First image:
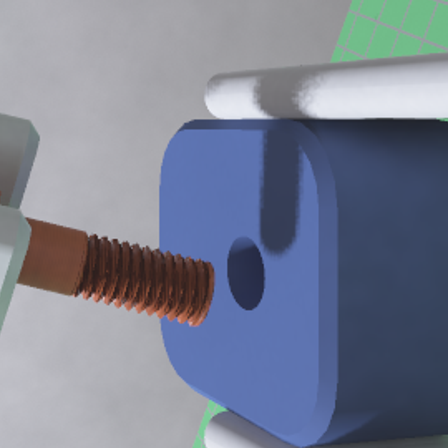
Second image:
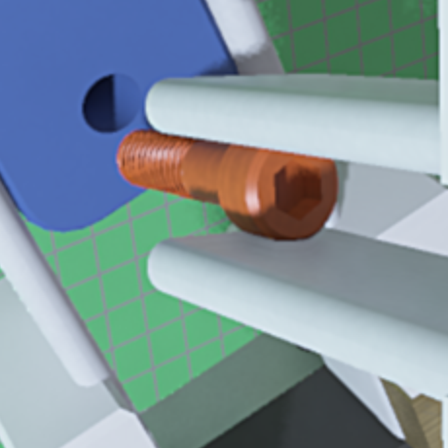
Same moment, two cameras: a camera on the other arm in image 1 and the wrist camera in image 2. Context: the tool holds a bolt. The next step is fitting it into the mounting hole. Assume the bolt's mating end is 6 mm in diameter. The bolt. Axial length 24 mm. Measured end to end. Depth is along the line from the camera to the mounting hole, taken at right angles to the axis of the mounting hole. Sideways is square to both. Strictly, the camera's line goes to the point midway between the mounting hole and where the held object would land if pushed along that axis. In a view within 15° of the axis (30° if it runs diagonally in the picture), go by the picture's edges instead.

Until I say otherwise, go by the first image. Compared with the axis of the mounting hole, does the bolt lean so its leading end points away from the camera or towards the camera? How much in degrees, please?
Towards, 10 degrees

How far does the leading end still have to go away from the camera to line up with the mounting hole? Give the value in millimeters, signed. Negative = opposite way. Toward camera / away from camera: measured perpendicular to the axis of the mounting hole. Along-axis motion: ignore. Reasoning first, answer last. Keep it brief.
The first image: leading end at (203,294), mounting hole at (245,273)
The second image: leading end at (141,157), mounting hole at (111,103)
Let g be the gap along the axis, d the offset away from the first image's camera, and s the offset downward in the first image
s ≈ 1.7 mm
In the first image it looks 3.7 mm out along the axis: 0.87 g + 0.49 d - 0.01 s = 3.7
In the second image it looks 5.7 mm out along the axis: 0.56 g - 0.83 d - 0.1 s = 5.7
Solving: g = 6.0 mm, d = -3.0 mm
=> 3.0

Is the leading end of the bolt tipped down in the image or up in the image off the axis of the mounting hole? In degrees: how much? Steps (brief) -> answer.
Leading end at (203,294)
10 mm back along its center line: (93,267)
If it were straight, that would be at (96,299)
The difference has a component of 31.8 px up in the image
At about 11.72 px/mm, that's 31.8 / 11.72 = 2.7 mm
Its back end leans asin(2.7 / 10) = 16° that way, so its leading end points down in the image
=> Down, 16 degrees

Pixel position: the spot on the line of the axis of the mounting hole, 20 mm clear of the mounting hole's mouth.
(39,281)

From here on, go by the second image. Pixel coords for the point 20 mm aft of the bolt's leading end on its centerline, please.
(266,182)

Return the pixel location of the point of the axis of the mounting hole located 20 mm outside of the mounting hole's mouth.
(206,187)

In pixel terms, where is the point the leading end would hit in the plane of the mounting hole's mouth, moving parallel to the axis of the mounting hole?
(115,133)

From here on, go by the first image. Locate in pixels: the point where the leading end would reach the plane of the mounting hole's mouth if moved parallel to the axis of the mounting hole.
(265,291)
